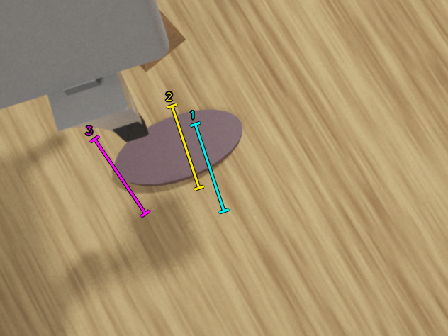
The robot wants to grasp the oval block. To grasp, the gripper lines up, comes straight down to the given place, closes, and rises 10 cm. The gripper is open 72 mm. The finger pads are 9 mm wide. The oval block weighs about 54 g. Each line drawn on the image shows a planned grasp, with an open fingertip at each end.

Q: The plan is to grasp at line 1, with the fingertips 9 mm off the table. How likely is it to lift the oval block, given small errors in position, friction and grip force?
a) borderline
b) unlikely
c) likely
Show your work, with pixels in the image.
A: Open fingertips: [195, 124] and [223, 211]
Way in: a finger hits the oval block at [198, 111].
Answer: b
